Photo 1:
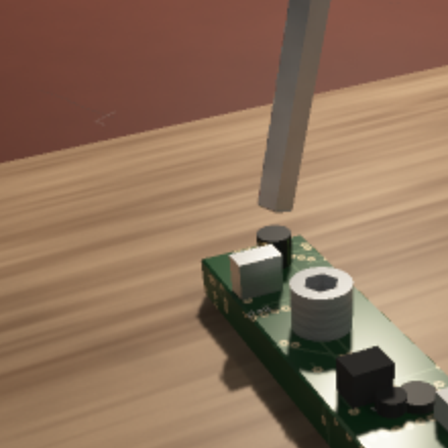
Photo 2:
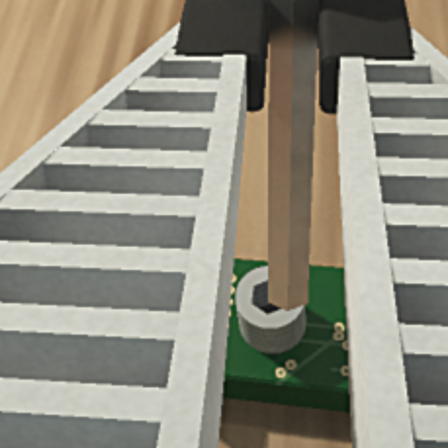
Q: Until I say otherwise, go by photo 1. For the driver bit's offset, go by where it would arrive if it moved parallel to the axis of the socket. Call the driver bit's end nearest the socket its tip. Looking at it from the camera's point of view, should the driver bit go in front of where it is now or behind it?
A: behind

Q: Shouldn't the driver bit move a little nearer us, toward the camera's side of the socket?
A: No

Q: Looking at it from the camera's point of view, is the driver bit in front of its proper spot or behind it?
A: front

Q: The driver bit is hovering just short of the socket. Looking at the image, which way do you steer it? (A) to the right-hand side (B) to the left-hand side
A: A

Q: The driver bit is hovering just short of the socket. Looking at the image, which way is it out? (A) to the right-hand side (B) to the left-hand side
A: B

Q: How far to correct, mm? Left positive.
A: -8.2 mm

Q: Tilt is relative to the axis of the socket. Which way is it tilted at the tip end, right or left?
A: left

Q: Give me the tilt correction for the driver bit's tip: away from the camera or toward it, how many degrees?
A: Away from the camera, 4°

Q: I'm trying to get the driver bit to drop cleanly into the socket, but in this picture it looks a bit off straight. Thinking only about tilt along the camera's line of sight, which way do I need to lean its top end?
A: Toward the camera

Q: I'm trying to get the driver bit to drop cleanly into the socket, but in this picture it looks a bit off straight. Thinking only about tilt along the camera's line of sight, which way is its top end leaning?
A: Away from the camera
